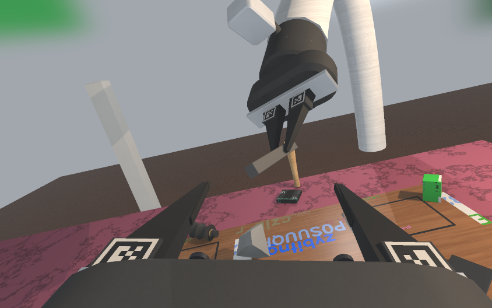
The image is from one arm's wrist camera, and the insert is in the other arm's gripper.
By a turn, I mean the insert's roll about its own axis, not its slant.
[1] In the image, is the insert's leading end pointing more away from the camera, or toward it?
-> Toward
